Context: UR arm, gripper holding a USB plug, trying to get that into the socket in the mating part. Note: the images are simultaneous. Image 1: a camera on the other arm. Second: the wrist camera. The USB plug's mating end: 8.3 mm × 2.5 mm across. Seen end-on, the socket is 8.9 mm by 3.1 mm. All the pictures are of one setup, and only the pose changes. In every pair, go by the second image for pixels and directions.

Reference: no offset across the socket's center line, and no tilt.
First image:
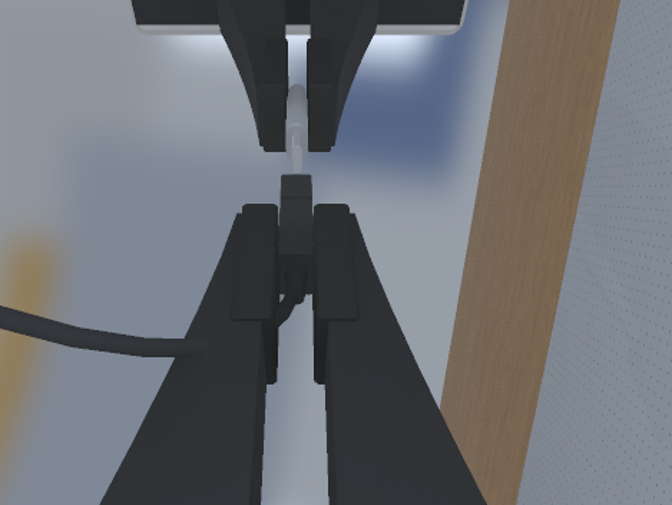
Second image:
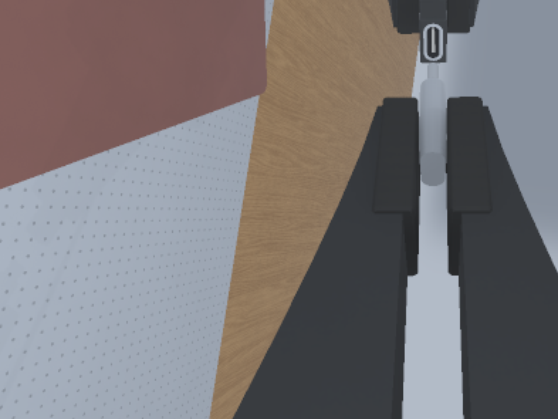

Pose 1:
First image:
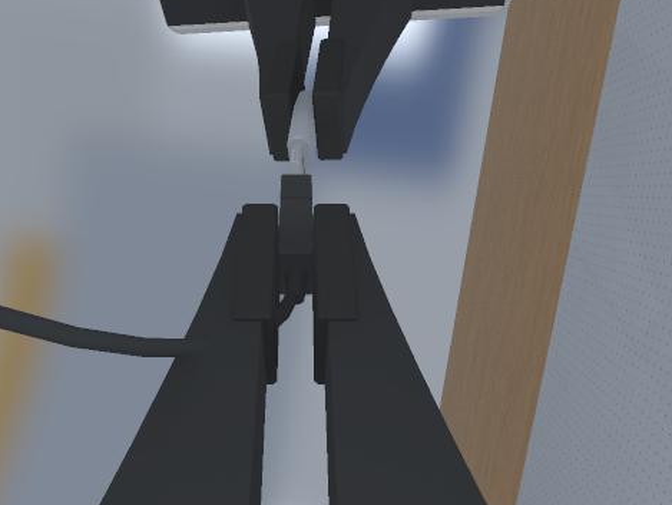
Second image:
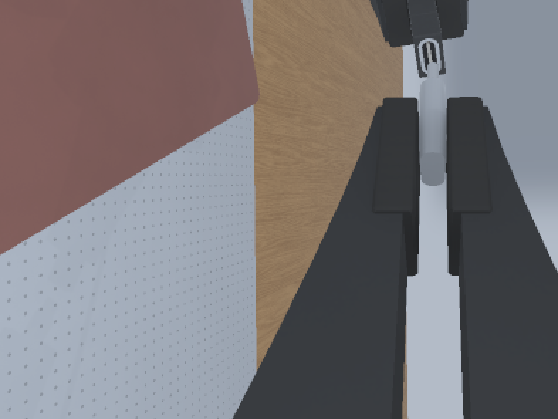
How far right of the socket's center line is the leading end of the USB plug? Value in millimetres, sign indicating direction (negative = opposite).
0.0
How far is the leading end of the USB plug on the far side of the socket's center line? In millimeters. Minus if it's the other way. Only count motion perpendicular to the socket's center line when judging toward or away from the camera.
-0.1
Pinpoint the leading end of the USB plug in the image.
(433, 77)
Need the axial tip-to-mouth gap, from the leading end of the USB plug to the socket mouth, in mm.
7.3 mm

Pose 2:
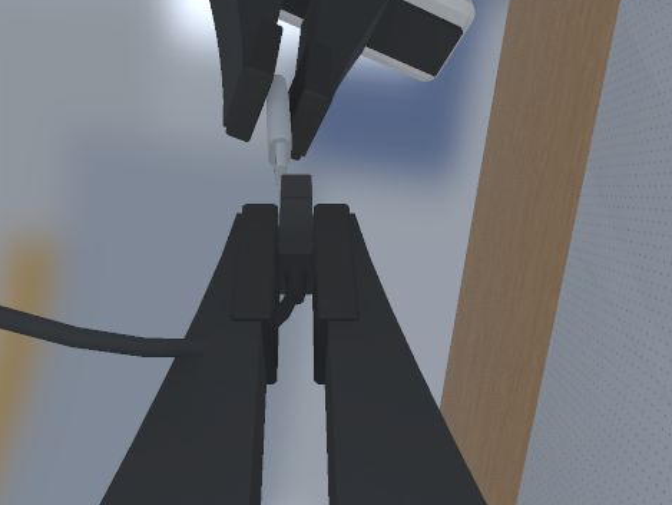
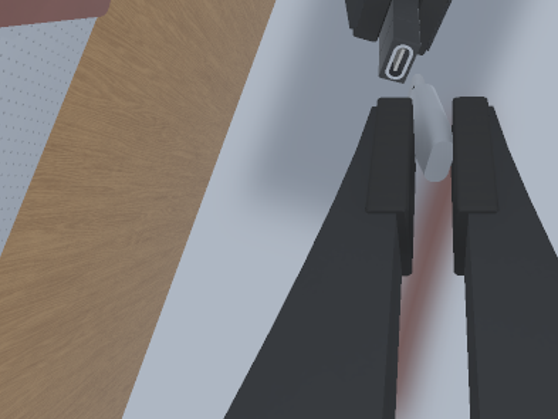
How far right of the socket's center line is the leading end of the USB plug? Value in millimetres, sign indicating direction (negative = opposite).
3.3
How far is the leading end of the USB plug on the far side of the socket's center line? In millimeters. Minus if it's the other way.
1.6
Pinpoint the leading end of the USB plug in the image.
(414, 89)
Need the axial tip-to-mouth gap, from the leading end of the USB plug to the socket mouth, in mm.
7.8 mm
